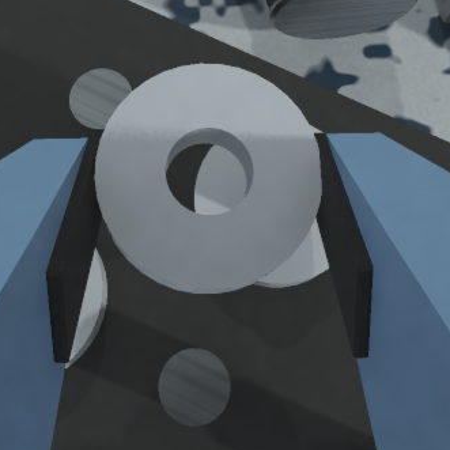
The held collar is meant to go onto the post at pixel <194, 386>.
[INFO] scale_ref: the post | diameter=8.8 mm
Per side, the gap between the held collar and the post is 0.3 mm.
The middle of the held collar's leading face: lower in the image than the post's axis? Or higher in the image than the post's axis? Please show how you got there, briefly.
Leading end at (205, 183), post at (194, 386)
Gap along the axis ≈ 15.8 mm
Pushed straight on, it lands at (204, 207)
Its miss has a component of 179.1 px toward the top of the picture
Scale that way ≈ 8.17 px/mm
Offset = 179.1 / 8.17 = 21.9 mm
Answer: Higher
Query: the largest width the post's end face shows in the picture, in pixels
78 px
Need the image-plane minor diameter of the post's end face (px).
71 px
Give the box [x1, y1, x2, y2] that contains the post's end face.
[158, 348, 230, 426]
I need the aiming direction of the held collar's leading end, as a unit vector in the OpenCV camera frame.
[-0.05, 0.36, 0.93]
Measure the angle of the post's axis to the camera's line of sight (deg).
2 degrees
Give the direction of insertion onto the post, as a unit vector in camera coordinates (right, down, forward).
[0.00, 0.35, 0.94]
